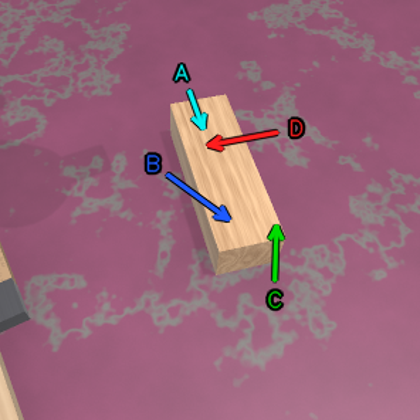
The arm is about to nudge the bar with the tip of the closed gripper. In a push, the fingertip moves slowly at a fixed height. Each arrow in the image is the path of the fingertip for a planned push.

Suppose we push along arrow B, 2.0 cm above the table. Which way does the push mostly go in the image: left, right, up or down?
right

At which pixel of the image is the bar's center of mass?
(221, 179)

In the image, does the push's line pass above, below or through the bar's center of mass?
Below it

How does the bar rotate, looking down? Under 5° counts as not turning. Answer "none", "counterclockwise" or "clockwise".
counterclockwise
